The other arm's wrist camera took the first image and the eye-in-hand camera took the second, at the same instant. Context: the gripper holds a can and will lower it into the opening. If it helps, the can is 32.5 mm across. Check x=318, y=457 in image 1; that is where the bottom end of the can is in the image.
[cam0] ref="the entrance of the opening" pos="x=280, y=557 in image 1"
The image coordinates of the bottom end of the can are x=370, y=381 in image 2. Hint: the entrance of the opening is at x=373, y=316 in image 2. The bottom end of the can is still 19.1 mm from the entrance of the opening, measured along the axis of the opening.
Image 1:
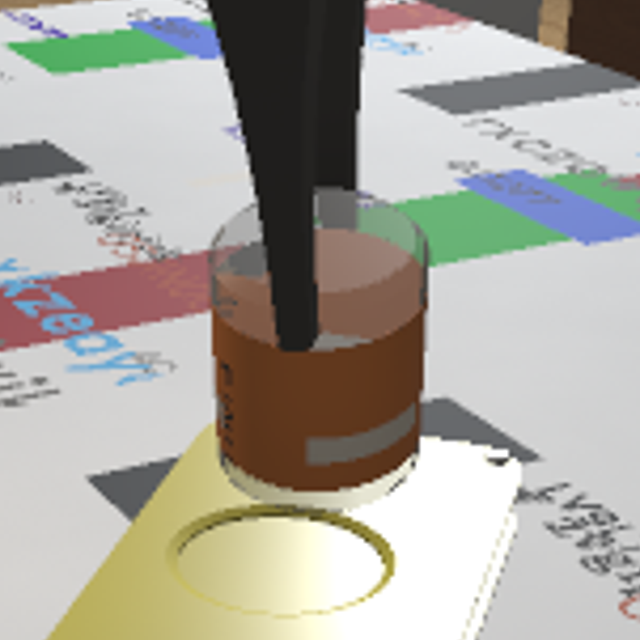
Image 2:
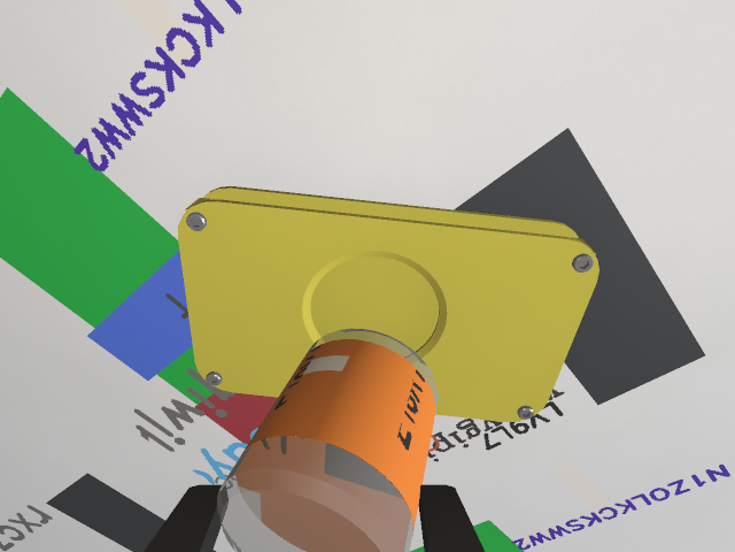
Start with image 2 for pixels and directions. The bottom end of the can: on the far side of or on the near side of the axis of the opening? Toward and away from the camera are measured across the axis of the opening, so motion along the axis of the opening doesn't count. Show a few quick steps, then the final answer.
Image 2: leading end at x=370, y=381, opening at x=373, y=316
Image 1: leading end at x=318, y=457, opening at x=280, y=557
Let g be the gap along the axis, d the offset away from image 2's camera, and s the offset to the right in image 2
s ≈ 0.2 mm
In image 2 it looks 15.4 mm out along the axis: 0.57 g + 0.82 d = 15.4
In image 1 it looks 16.3 mm out along the axis: 0.88 g - 0.1 d + 0.47 s = 16.3
Solving: g = 19.0 mm, d = 5.5 mm
Answer: far side
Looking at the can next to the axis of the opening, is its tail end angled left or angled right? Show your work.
Leading end at x=370, y=381
30 mm back along its center line: x=325, y=493
If it were straight, that would be at x=361, y=500
The difference has a component of 37.1 px left
At about 5.65 px/mm, that's 37.1 / 5.65 = 6.6 mm
Its tail end leans asin(6.6 / 30) = 13° that way, so its leading end points right
Answer: left
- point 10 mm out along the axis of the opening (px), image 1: x=282, y=504
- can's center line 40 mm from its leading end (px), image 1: x=318, y=241
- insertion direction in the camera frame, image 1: [0.00, 0.83, 0.56]
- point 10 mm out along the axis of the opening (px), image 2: x=372, y=338
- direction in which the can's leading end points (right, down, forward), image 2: [0.27, -0.46, 0.85]
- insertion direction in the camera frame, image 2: [0.06, -0.48, 0.87]
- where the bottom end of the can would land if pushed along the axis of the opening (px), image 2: x=373, y=332
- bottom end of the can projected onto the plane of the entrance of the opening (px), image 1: x=312, y=560
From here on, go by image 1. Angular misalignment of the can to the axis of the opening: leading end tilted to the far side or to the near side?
far side
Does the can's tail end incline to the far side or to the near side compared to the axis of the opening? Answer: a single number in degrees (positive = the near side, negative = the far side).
12
